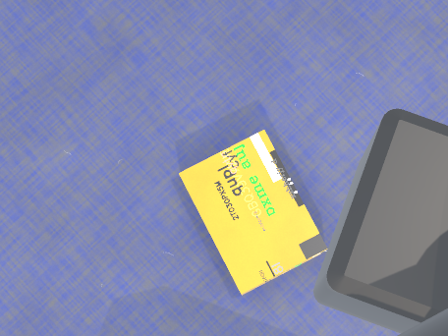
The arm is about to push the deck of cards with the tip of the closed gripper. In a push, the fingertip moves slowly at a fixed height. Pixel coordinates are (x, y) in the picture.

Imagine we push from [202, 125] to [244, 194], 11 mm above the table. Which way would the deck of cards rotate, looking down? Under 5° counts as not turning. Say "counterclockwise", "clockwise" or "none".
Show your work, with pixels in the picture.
In the picture, it goes mostly down.
The center of mass is at [253, 212].
The push's line passes through the center of mass.
Pushing down, through the center of mass, slides it with almost no turn.
Answer: none
